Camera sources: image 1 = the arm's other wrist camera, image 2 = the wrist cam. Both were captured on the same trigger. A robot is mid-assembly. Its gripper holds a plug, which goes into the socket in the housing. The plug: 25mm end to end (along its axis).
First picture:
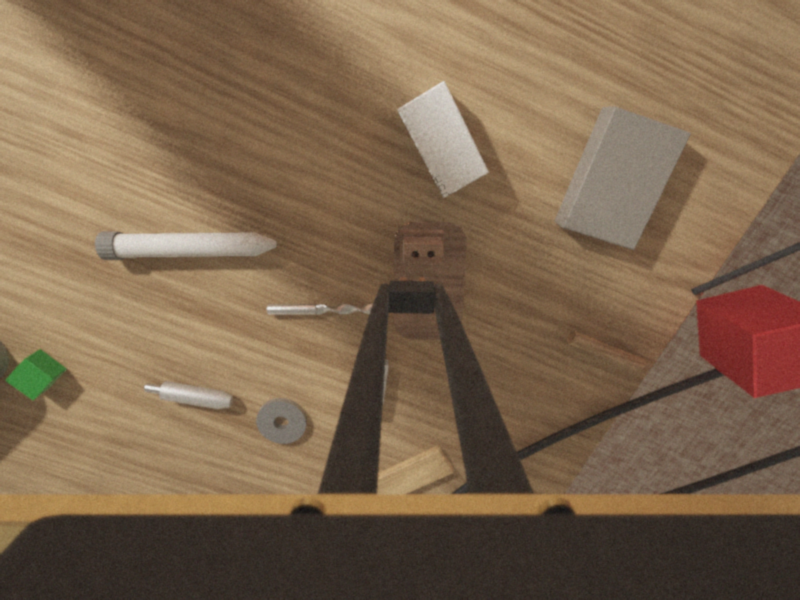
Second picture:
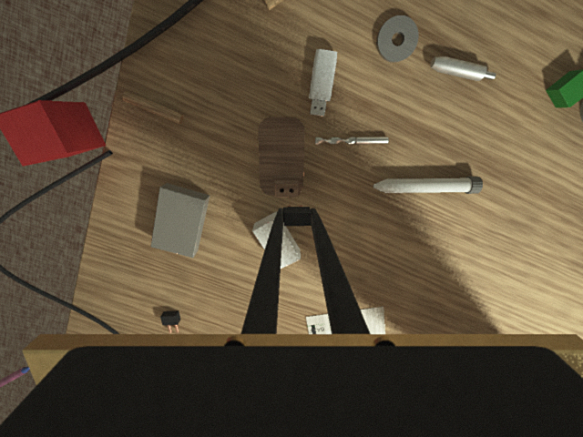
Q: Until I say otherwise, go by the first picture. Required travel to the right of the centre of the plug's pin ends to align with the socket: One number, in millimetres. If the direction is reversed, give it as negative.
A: +6
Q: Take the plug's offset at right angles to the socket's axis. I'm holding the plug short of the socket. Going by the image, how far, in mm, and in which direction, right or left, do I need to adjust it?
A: 6 mm, right
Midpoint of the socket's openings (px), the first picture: [423, 254]
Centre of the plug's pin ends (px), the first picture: [412, 280]
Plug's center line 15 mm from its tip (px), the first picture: [411, 292]
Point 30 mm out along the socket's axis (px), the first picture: [426, 271]
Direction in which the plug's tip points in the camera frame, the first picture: [0.05, -0.36, 0.93]
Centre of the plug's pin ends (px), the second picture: [295, 207]
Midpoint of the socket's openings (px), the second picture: [286, 190]
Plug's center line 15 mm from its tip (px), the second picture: [296, 214]
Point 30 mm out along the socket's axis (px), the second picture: [286, 201]
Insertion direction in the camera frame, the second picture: [0.00, -0.35, 0.94]
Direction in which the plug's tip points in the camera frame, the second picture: [-0.05, -0.34, 0.94]
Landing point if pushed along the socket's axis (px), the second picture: [294, 191]
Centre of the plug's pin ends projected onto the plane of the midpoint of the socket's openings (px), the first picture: [410, 254]
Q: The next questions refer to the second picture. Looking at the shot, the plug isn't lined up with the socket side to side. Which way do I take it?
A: Left
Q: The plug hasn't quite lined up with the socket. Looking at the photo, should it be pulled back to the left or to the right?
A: It should be pulled back to the left.
